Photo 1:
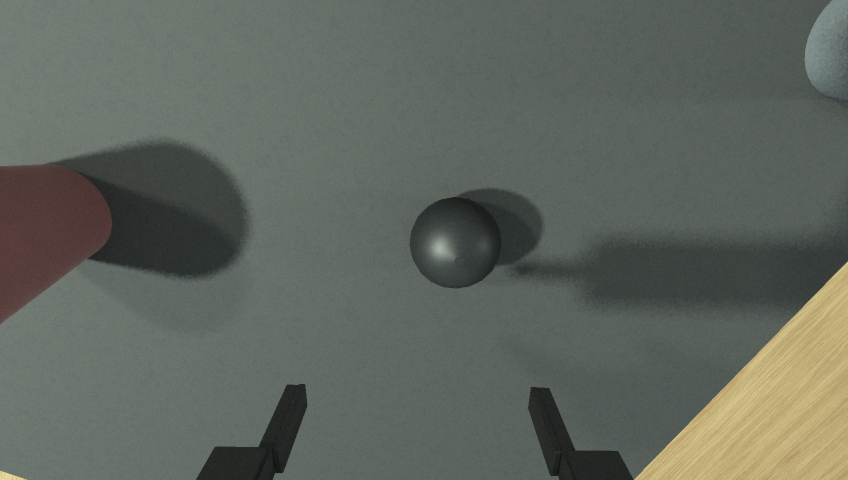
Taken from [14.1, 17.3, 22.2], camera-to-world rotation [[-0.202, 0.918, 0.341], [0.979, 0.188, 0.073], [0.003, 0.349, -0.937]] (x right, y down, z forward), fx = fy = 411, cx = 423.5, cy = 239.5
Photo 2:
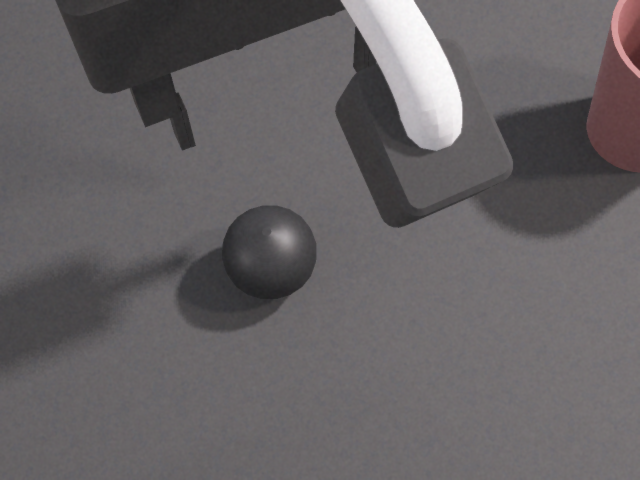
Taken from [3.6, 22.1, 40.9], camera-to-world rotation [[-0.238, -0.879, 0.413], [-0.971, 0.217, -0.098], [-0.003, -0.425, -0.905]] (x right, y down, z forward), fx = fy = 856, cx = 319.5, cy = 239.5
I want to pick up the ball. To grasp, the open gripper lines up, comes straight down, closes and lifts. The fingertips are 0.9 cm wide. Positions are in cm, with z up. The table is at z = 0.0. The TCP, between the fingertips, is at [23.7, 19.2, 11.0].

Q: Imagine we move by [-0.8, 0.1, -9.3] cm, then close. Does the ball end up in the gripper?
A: No.

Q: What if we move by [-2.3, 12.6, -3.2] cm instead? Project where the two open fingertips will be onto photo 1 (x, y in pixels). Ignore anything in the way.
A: [638, 344] and [818, 346]

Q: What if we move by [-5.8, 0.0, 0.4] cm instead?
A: [324, 240] and [592, 244]

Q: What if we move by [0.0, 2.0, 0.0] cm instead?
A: [365, 403] and [585, 406]

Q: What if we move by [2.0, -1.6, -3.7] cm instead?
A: [288, 366] and [460, 368]
